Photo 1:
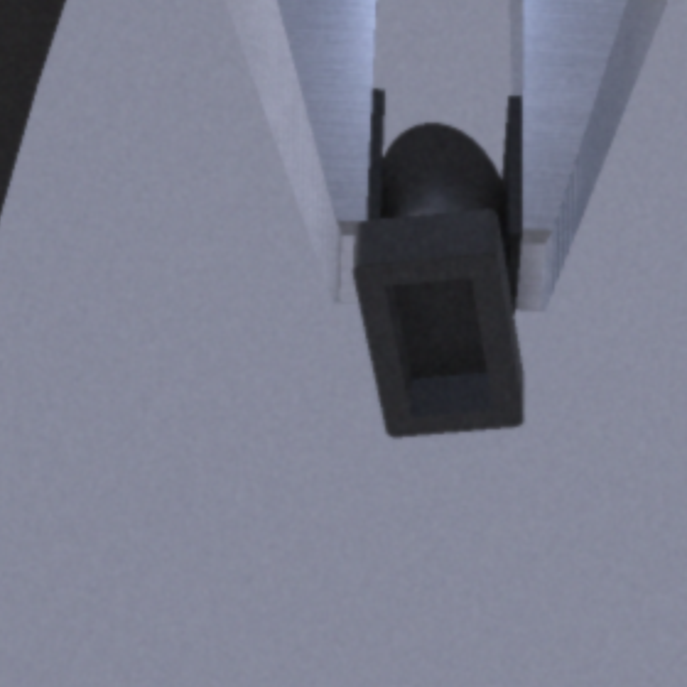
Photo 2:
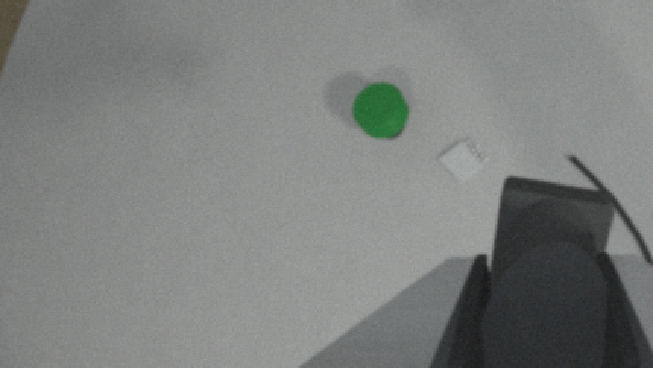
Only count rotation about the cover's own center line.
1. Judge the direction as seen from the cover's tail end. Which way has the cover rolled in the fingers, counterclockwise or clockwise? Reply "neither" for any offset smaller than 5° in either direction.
Clockwise
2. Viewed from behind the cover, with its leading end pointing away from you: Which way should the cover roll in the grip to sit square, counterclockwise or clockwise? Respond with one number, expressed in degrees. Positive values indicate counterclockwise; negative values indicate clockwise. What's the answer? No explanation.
11
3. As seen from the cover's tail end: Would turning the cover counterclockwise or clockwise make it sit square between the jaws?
Counterclockwise
